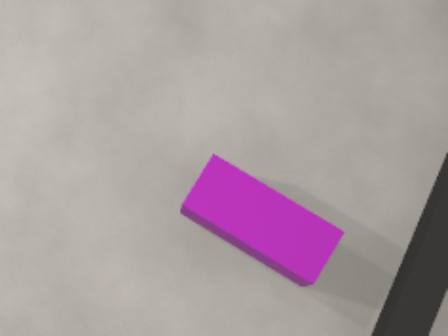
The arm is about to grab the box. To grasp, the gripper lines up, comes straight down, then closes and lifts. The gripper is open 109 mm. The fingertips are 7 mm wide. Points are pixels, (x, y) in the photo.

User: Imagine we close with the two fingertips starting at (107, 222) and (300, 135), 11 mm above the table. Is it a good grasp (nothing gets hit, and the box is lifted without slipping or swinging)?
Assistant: No
